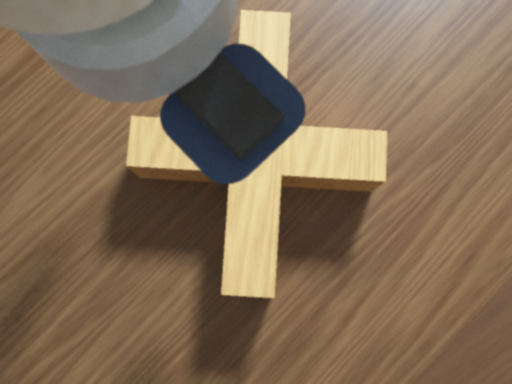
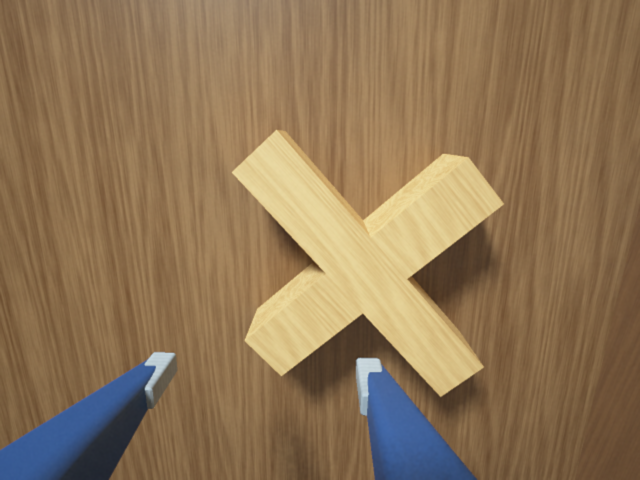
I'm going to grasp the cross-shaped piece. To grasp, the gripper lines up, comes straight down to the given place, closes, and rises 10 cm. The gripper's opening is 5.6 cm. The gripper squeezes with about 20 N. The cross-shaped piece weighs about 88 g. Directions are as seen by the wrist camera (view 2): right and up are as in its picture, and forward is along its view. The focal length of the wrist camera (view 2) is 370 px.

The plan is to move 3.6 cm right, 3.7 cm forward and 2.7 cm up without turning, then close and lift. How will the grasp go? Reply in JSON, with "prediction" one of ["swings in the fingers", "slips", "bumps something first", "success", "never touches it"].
{"prediction": "success"}

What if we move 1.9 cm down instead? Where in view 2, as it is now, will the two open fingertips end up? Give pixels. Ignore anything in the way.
[177, 421] and [356, 426]
